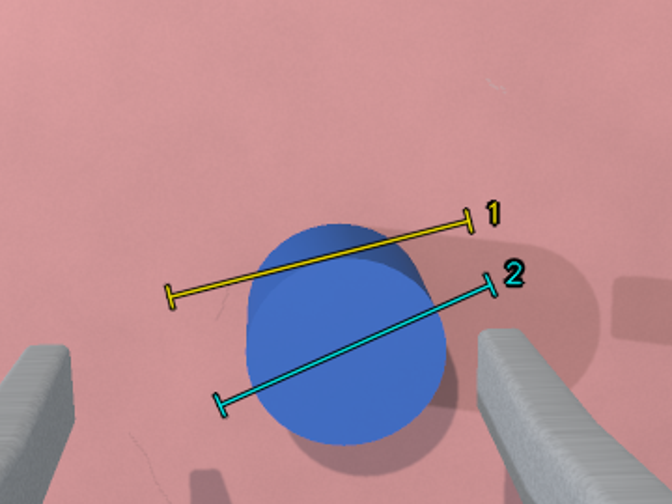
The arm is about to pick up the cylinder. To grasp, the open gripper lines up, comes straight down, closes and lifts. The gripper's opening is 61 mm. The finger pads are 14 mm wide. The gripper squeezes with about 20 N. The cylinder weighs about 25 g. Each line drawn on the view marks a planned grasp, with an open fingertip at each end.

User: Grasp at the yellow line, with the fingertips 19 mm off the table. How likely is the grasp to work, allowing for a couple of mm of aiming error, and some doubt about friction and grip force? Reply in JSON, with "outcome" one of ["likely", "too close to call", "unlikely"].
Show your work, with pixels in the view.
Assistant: Open fingertips: [170, 297] and [468, 221]
Way in: clear.
The fingers overlap it by 3 mm from their tips.
They meet a corner or a slope.
That's too steep for friction to hold.
Answer: {"outcome": "unlikely"}
